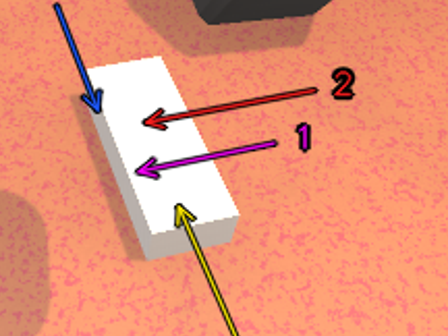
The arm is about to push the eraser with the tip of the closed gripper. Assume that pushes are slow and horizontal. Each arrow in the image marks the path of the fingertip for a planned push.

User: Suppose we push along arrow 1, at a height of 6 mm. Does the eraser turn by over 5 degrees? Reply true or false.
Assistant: true
